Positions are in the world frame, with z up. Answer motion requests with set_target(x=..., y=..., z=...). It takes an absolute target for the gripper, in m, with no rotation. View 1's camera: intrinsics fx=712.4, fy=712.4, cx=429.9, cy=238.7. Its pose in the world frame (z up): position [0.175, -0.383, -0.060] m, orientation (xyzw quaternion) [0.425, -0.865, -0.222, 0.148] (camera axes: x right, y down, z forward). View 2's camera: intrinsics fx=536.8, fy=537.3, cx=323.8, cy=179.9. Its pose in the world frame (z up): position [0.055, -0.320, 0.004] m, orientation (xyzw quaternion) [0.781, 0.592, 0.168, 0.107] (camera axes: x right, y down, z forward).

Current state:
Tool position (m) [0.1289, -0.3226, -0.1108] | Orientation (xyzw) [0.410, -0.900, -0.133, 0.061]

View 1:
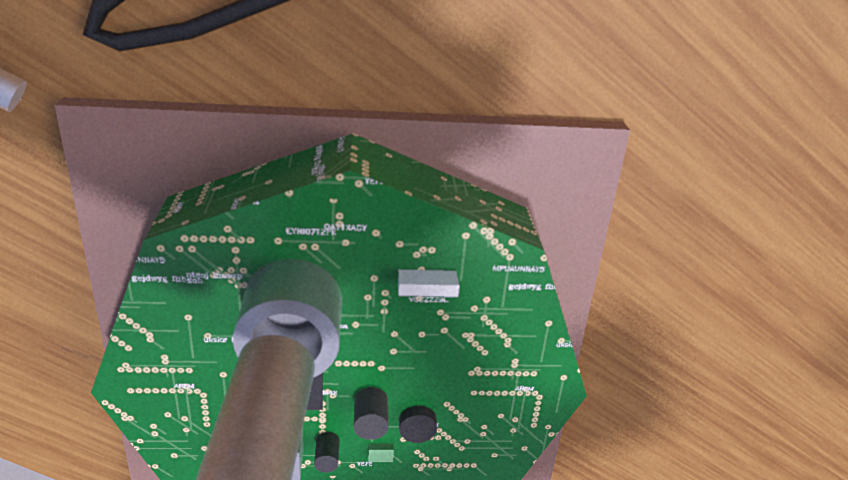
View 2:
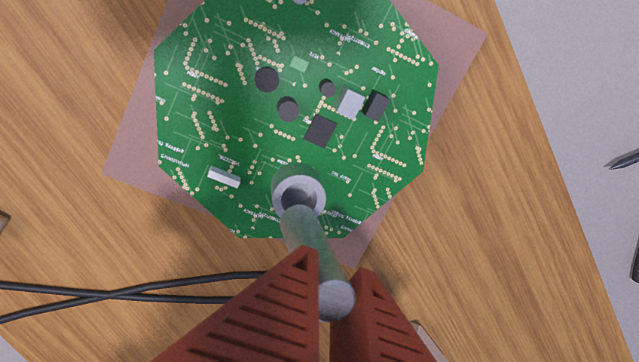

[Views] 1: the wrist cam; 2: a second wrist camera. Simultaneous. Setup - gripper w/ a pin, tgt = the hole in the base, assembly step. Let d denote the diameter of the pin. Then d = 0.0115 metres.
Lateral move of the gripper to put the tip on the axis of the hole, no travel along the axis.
set_target(x=0.1261, y=-0.3206, z=-0.1108)

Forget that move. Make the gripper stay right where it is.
set_target(x=0.1289, y=-0.3226, z=-0.1108)

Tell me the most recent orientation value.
[0.410, -0.900, -0.133, 0.061]
